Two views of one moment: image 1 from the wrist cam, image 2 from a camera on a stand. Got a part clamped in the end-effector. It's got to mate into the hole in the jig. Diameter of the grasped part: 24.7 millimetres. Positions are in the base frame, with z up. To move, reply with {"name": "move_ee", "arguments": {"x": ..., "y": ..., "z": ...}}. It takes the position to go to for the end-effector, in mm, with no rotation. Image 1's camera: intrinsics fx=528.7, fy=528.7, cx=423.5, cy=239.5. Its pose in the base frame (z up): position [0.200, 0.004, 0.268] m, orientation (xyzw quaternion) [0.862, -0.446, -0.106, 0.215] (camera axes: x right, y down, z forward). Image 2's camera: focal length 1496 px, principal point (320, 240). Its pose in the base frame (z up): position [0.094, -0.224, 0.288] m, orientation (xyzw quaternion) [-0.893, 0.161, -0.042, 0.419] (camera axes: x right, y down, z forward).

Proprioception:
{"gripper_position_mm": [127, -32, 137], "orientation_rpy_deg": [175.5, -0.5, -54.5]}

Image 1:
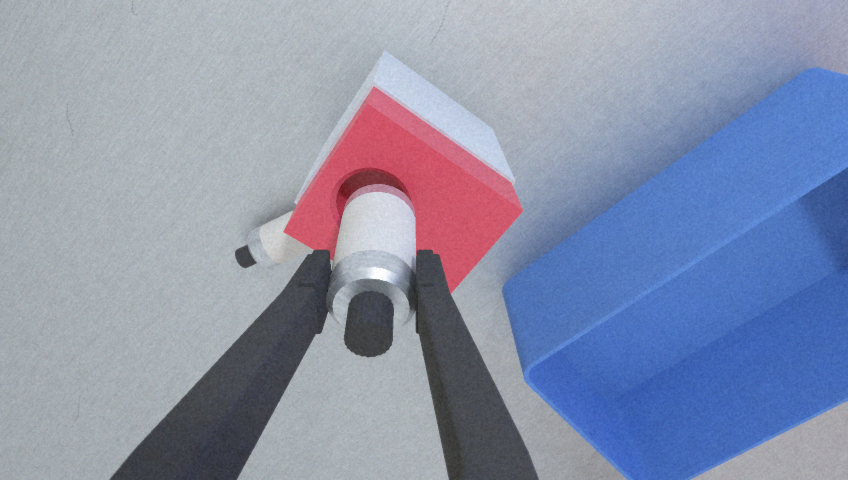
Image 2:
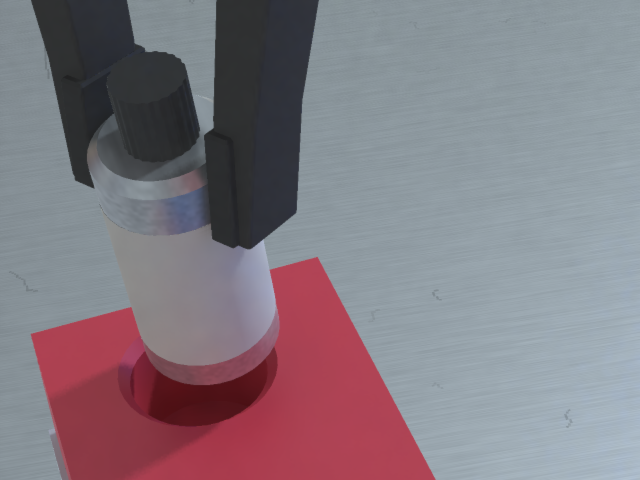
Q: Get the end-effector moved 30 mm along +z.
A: {"name": "move_ee", "arguments": {"x": 127, "y": -32, "z": 167}}

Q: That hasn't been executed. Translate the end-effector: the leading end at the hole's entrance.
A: {"name": "move_ee", "arguments": {"x": 124, "y": -30, "z": 129}}

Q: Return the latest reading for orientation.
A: [175.5, -0.5, -54.5]
